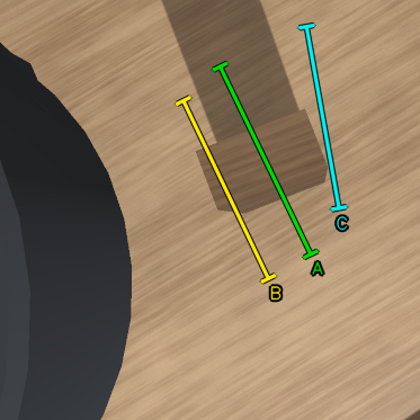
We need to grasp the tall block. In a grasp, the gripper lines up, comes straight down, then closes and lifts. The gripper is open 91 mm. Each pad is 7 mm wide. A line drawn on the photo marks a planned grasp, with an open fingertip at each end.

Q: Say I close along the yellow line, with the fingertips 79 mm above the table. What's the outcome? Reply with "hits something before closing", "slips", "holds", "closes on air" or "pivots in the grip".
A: holds
